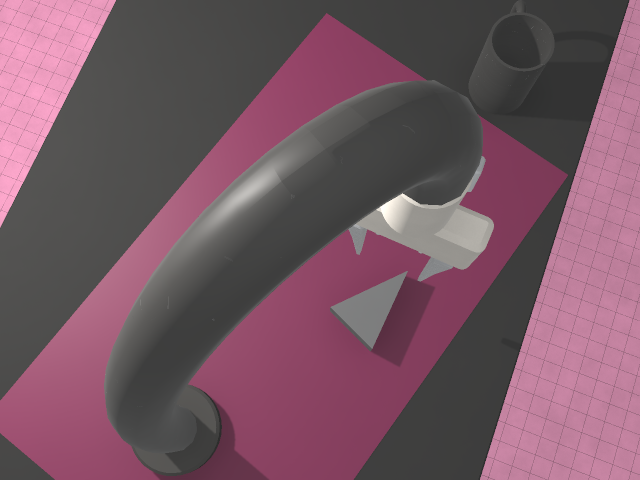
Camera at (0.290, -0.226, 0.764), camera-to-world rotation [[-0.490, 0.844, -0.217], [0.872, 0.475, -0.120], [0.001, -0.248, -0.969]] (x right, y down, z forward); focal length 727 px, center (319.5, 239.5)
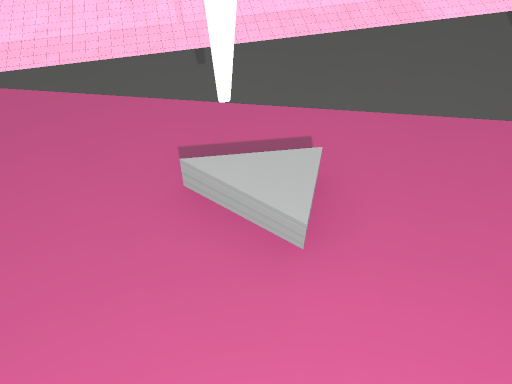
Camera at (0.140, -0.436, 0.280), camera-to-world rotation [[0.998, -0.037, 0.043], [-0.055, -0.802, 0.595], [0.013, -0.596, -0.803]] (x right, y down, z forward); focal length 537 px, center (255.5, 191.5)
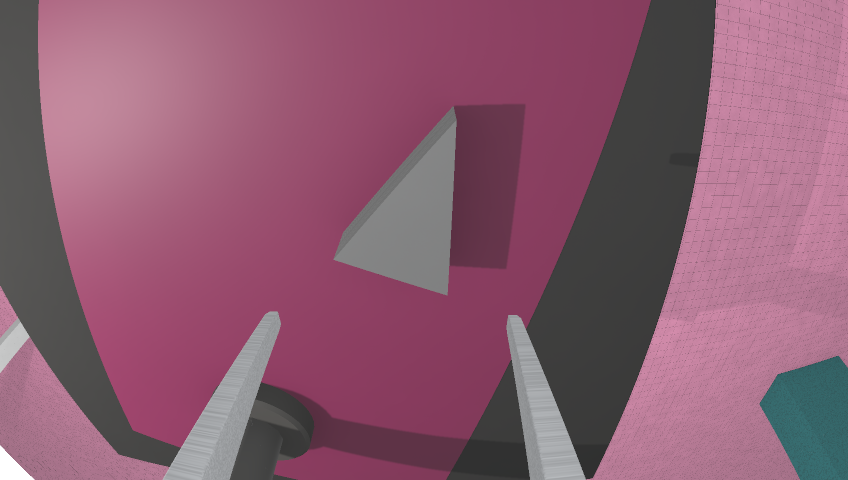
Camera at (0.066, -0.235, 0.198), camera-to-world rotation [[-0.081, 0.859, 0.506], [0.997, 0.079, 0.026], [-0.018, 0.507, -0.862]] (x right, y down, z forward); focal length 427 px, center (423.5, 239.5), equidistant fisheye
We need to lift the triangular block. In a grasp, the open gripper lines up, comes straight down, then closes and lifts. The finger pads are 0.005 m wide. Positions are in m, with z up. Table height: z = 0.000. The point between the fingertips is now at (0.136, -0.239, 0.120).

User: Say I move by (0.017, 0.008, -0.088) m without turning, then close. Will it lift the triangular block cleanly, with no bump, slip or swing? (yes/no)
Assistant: no

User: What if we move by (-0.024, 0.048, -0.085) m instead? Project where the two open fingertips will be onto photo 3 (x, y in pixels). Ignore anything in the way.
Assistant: (462, 137) and (598, 142)
